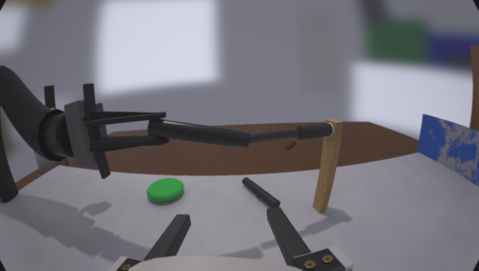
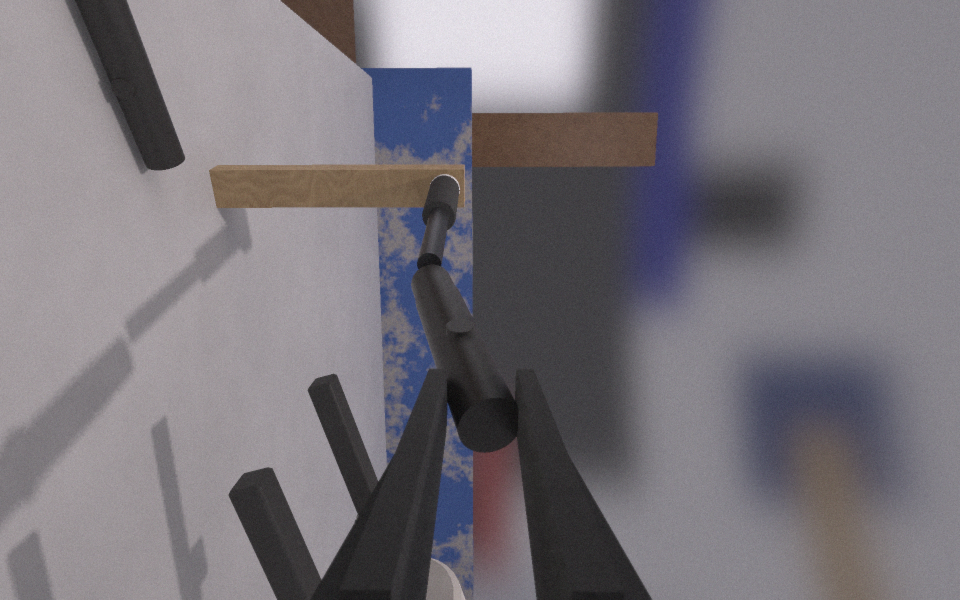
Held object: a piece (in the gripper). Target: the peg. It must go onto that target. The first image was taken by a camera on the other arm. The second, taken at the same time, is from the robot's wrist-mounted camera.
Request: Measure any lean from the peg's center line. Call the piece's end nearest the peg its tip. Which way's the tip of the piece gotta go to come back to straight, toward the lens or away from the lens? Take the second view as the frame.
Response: Toward
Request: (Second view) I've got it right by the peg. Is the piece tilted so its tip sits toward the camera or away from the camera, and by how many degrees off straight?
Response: Tip away from the camera, 4.0°
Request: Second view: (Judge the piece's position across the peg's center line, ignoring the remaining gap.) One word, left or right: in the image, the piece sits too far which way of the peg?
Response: right
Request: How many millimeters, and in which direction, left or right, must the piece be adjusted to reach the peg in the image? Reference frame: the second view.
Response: 1.9 mm, left
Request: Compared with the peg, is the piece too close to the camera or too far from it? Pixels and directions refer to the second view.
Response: Too far
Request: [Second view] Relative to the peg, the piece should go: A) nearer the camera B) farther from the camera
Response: A
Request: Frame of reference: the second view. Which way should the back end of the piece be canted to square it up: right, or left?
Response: It should be canted left.
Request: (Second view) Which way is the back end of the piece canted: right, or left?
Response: It's canted right.
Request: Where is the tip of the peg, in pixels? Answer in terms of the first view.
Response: [248, 138]
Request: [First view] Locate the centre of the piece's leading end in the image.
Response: [247, 140]
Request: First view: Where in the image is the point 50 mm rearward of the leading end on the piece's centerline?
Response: [191, 132]
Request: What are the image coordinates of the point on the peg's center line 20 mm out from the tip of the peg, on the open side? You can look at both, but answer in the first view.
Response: [227, 141]
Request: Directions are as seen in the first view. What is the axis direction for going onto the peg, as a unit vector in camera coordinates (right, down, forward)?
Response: [0.97, -0.10, 0.22]
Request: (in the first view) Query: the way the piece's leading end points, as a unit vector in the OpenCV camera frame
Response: [0.96, 0.13, 0.26]
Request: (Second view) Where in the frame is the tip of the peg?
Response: [429, 264]
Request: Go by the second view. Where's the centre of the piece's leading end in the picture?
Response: [431, 283]
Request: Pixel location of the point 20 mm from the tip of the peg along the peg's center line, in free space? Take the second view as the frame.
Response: [424, 287]
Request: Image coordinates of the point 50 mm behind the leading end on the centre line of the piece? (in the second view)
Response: [459, 350]
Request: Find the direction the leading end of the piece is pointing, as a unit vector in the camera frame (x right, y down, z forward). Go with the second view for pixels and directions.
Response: [-0.22, -0.42, 0.88]
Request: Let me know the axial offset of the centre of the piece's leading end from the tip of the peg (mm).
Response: 3.2 mm
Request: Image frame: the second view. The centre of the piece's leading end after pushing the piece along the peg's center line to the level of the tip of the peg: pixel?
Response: [431, 279]
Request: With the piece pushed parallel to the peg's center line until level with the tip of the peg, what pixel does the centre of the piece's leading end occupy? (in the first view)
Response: [250, 139]
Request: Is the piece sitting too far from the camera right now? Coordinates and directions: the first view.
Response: No
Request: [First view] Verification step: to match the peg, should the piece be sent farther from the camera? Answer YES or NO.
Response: YES
